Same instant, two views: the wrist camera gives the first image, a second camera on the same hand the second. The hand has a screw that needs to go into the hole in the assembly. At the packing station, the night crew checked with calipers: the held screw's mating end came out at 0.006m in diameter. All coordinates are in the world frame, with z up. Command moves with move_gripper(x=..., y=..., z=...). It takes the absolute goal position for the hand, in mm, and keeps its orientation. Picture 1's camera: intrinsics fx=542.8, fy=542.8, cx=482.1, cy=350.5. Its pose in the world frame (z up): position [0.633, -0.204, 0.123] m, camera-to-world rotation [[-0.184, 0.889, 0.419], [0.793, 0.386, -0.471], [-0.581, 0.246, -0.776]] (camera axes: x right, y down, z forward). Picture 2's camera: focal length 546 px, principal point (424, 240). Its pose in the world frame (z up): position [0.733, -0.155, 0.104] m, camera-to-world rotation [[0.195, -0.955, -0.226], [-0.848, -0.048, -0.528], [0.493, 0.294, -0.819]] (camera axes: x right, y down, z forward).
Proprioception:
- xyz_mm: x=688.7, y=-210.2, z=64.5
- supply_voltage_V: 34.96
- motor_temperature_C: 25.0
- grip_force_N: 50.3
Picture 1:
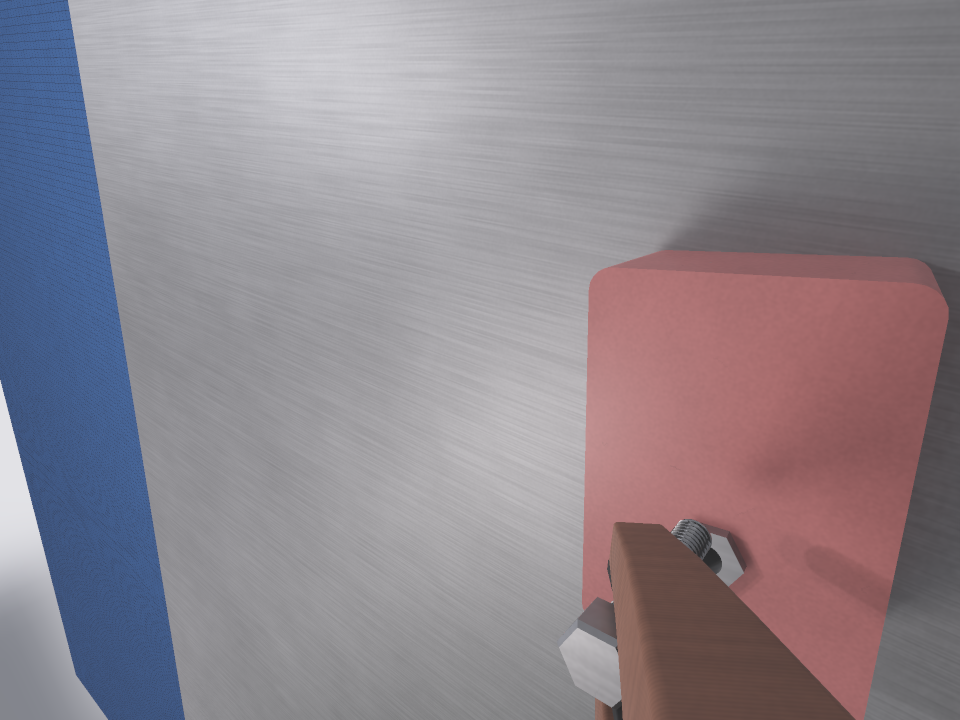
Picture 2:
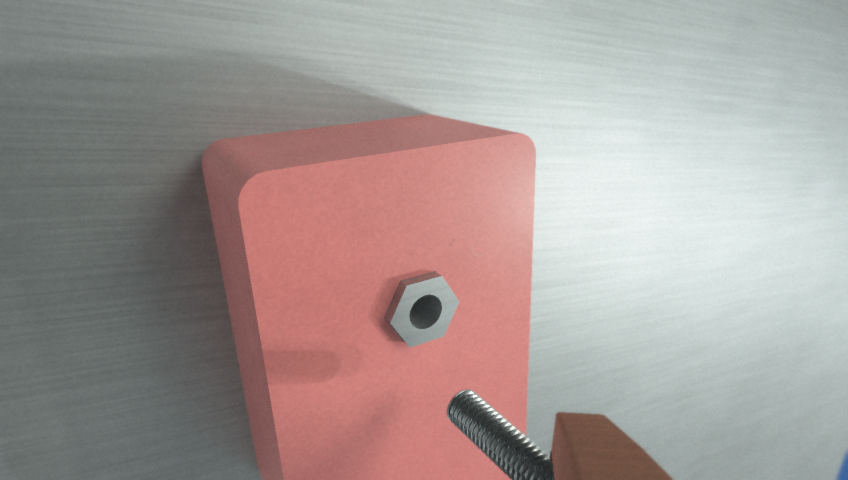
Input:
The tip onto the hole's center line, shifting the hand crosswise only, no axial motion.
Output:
move_gripper(x=700.0, y=-207.5, z=64.5)
